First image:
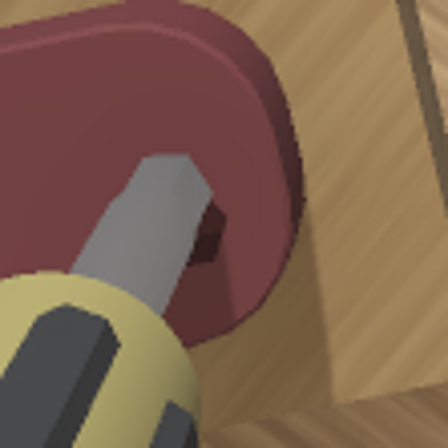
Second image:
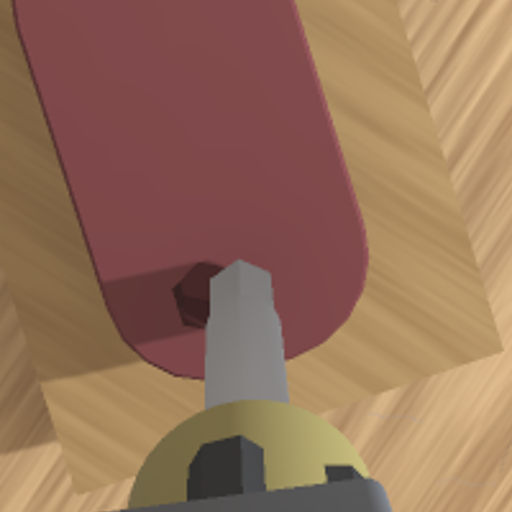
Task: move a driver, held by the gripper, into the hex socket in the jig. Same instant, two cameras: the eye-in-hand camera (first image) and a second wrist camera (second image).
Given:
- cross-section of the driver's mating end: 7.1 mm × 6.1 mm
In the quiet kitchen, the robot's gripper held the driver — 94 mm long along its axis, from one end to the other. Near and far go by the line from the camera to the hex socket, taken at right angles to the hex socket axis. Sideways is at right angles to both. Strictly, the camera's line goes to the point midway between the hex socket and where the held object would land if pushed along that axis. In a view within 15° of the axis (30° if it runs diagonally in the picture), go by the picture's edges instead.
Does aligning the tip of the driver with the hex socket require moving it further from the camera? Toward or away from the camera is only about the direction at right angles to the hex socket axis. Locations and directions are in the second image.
yes
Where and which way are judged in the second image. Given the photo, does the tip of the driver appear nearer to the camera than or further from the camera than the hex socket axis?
nearer
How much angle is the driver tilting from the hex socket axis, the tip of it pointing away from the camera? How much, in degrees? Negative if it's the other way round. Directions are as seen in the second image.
-1
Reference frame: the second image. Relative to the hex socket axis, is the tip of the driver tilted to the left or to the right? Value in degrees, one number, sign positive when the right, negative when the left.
1
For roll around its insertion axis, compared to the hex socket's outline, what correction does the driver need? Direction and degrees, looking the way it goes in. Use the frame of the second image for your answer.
Counterclockwise 12°
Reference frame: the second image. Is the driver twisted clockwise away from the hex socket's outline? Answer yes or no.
Yes
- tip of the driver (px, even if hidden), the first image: [169, 191]
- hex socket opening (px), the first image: [181, 227]
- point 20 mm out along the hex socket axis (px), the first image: [134, 311]
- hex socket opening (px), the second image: [209, 297]
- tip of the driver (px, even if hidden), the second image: [241, 291]
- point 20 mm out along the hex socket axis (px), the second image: [212, 379]
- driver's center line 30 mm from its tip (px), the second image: [248, 431]
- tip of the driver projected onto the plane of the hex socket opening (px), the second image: [241, 287]
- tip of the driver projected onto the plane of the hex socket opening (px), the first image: [171, 187]
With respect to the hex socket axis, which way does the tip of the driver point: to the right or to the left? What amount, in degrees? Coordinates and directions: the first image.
left, 1°
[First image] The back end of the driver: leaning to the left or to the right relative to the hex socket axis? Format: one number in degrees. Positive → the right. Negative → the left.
1
